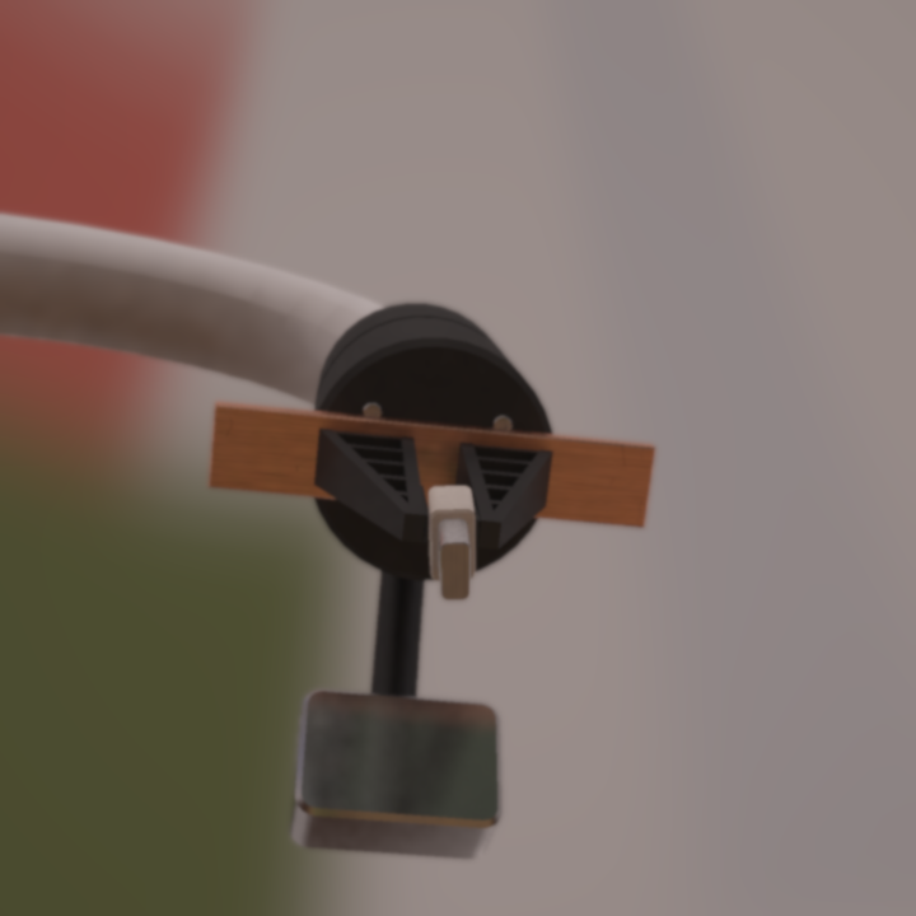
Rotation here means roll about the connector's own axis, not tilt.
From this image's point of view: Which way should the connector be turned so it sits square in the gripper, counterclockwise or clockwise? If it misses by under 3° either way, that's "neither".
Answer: clockwise

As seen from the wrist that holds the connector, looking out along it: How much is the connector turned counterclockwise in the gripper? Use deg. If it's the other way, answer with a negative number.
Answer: -7

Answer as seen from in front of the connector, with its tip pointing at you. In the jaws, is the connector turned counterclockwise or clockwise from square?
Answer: counterclockwise

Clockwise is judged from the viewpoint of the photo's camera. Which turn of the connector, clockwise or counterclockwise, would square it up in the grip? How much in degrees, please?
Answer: 7° clockwise
